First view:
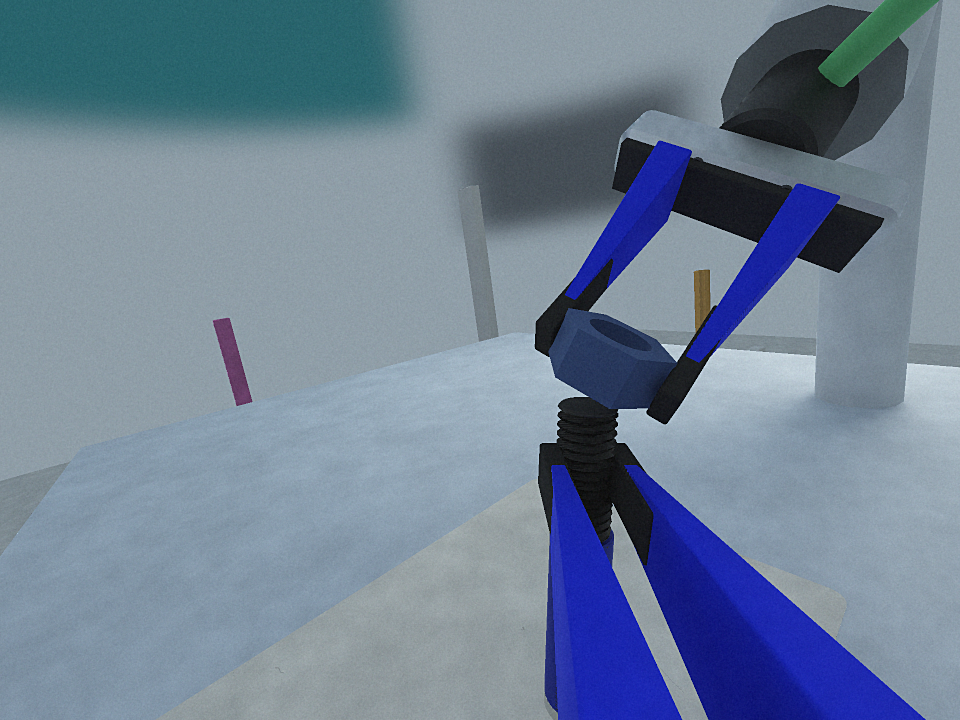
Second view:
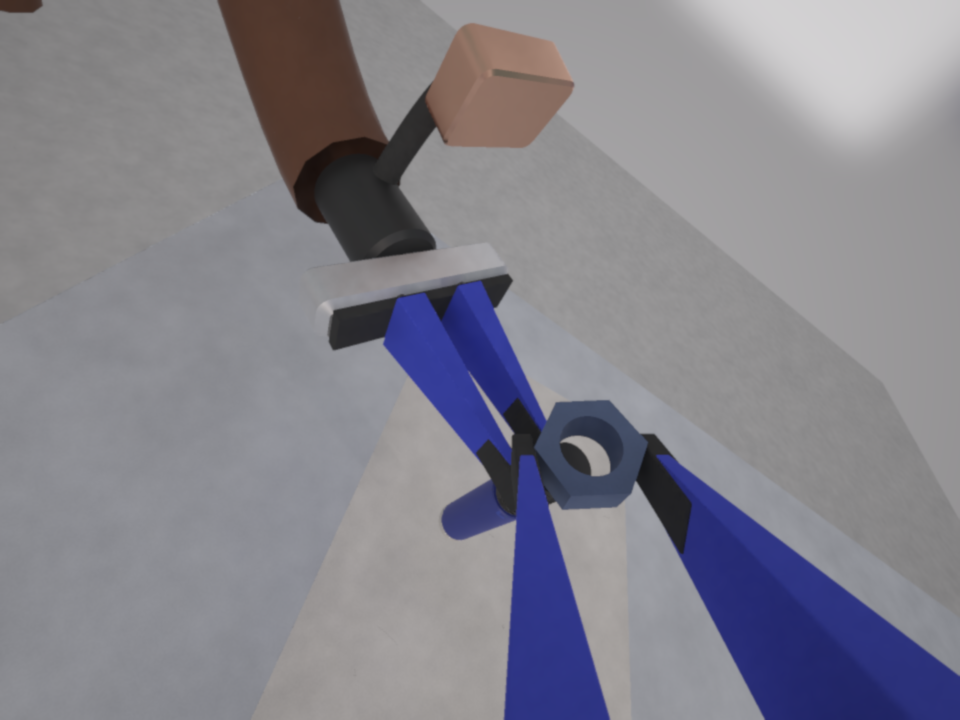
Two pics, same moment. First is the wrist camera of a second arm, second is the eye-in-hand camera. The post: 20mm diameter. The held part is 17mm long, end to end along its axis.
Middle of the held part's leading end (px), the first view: [596, 379]
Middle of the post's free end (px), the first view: [588, 404]
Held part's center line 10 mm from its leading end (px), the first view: [610, 353]
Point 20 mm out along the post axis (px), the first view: [591, 344]
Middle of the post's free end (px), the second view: [571, 466]
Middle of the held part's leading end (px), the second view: [580, 462]
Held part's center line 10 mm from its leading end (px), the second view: [586, 452]
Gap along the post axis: 8.4 mm
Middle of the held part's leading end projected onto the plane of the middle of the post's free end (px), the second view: [567, 469]
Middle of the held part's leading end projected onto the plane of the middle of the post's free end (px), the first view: [594, 404]

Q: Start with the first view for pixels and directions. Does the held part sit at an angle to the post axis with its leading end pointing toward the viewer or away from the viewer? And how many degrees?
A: 9 deg away

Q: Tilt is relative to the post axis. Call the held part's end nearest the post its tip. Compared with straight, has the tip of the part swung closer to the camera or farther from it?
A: farther

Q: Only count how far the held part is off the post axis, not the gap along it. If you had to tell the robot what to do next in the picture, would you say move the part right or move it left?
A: I'd say move it left.

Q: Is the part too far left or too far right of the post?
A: right

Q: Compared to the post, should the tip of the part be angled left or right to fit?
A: Right.

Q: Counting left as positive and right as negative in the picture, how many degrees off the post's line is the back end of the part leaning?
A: -23°

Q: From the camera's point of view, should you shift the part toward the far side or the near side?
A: The near side

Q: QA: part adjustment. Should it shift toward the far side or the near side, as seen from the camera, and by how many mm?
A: Near side, 0.8 mm

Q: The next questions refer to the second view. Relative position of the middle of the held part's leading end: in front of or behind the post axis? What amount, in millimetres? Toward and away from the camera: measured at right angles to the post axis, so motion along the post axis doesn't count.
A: 2.3 mm in front
